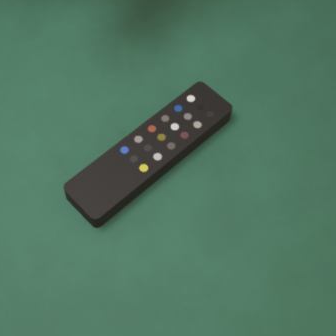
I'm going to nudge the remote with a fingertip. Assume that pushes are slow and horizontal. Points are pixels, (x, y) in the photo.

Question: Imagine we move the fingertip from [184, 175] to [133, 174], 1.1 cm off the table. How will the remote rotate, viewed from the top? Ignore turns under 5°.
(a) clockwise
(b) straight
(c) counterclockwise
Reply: a
